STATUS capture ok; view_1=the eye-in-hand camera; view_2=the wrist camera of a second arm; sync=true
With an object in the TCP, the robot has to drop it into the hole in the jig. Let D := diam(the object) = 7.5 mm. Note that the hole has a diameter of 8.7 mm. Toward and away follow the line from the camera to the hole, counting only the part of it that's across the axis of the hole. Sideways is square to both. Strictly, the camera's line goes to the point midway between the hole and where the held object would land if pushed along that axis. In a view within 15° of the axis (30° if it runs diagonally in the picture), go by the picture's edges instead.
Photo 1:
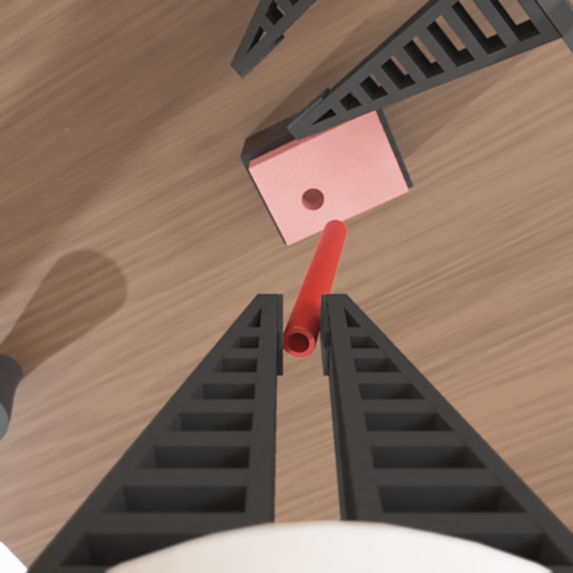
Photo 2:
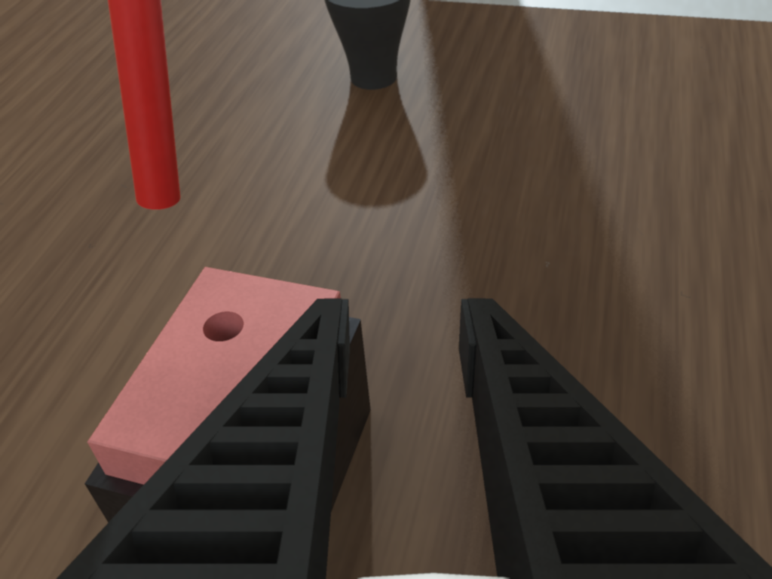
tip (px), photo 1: [335, 230]
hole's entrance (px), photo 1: [313, 199]
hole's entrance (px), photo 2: [223, 326]
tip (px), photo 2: [158, 198]
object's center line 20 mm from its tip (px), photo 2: [145, 88]
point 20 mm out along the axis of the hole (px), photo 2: [202, 256]
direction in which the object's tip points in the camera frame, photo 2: [-0.08, 0.79, 0.61]
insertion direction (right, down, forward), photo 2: [0.05, 0.71, 0.70]
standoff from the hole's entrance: 38.7 mm
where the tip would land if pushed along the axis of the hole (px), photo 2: [206, 345]
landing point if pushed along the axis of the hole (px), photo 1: [328, 195]
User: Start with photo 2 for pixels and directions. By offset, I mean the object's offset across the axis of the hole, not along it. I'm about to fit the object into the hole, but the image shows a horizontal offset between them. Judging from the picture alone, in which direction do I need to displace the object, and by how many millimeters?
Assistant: Right, 4.5 mm.
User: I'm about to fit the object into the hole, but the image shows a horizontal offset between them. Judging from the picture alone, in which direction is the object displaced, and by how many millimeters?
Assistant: Left, 4.5 mm.
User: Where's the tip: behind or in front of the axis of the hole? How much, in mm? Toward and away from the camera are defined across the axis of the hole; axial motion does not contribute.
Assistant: 3.9 mm in front
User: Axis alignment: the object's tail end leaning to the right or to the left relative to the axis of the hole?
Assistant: right
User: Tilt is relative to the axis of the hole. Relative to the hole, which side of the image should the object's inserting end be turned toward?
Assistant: Right
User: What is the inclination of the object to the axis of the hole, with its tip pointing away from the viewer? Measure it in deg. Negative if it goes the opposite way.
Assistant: -4
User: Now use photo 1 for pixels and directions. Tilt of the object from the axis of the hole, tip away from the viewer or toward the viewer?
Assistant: away
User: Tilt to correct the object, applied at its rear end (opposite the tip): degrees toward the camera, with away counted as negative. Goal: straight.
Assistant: -3°
